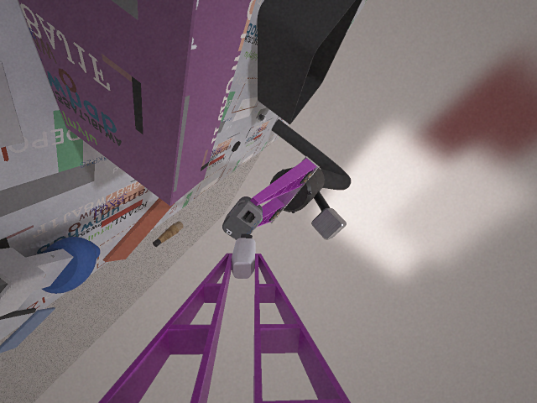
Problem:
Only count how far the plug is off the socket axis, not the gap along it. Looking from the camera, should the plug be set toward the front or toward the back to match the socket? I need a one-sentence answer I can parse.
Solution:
It should be set toward the front.

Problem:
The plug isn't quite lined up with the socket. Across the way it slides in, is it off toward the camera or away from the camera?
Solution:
away

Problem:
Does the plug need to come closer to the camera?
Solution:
Yes.

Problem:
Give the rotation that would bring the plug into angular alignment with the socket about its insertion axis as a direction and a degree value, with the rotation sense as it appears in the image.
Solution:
clockwise 36 deg

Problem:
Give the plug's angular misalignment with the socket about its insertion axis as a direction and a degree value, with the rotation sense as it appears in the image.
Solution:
anticlockwise 36 deg
